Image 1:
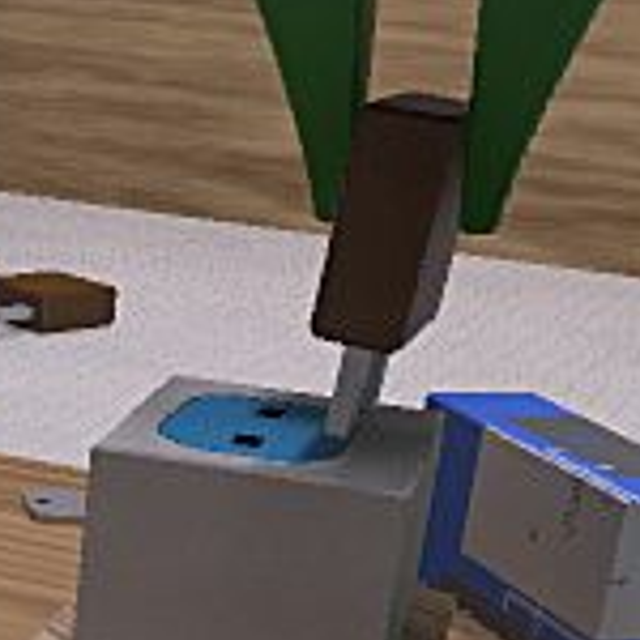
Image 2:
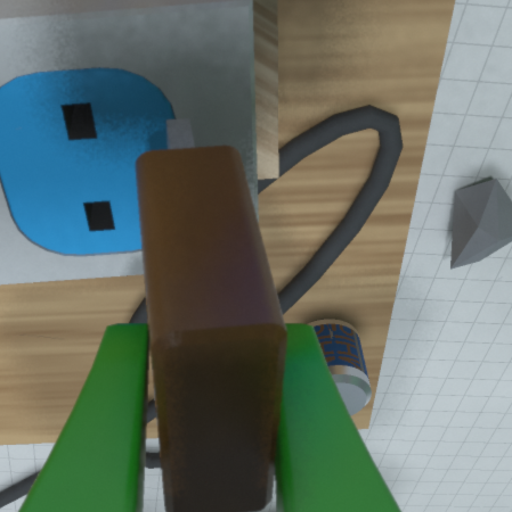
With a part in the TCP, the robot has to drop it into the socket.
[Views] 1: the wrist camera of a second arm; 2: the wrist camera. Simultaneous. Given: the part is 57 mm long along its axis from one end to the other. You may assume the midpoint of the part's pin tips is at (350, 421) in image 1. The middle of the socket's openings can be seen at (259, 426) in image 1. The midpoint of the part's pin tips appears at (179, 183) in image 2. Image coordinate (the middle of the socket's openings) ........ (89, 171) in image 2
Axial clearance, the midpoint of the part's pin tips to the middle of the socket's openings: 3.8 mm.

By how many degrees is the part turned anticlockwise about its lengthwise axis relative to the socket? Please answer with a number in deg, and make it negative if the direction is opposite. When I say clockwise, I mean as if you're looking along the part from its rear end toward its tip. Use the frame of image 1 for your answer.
-3.6
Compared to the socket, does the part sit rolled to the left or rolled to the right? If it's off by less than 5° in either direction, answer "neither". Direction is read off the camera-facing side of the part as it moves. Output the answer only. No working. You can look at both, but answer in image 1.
neither
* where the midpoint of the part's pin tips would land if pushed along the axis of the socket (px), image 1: (347, 441)
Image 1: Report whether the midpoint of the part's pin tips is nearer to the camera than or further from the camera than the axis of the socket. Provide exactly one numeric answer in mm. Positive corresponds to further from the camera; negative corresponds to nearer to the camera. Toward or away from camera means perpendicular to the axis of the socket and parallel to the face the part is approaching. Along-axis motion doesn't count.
-3.7
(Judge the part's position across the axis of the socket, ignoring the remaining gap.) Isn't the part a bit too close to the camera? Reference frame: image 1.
Yes
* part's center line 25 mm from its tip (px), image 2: (194, 275)
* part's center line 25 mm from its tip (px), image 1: (384, 288)
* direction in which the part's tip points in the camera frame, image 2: [-0.12, -0.68, 0.72]
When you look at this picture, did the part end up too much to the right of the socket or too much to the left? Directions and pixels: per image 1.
right
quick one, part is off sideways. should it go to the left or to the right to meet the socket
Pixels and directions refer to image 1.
to the left
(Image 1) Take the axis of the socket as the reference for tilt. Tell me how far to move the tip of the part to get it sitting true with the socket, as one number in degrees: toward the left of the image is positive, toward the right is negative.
-5.0°
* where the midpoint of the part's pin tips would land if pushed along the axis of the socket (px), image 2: (179, 171)
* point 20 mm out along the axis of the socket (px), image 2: (81, 243)
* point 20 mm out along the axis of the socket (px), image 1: (273, 322)
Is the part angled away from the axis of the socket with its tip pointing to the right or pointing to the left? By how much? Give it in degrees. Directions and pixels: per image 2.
left, 4.7°
